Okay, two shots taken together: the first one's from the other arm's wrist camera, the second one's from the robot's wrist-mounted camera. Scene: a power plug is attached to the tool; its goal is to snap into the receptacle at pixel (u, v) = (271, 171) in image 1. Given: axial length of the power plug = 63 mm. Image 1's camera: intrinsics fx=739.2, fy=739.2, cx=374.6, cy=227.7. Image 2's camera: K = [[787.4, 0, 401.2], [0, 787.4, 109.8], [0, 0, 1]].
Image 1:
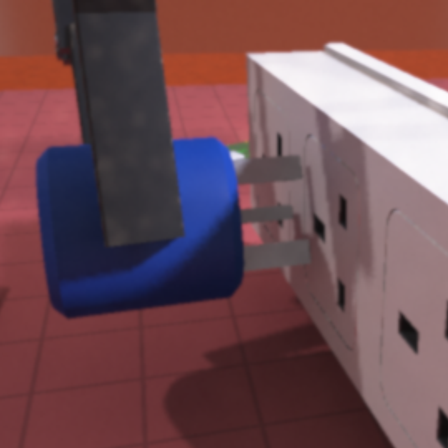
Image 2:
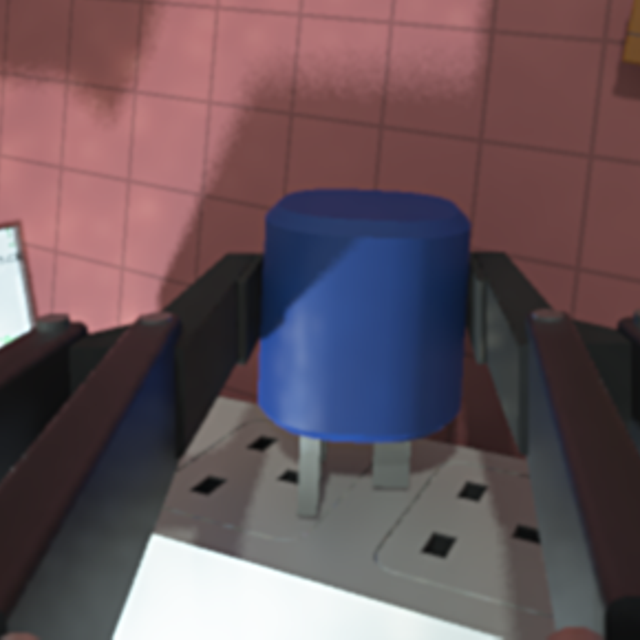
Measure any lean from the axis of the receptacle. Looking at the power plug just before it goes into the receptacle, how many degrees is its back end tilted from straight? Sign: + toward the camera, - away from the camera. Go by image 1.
-2°
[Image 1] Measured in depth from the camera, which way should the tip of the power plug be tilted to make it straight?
Away from the camera
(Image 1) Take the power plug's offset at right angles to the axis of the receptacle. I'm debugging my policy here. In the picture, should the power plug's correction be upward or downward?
Upward
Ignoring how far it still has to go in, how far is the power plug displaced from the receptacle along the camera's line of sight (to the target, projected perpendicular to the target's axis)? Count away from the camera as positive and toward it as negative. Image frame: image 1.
-31.0 mm
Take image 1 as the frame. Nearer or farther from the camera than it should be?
nearer
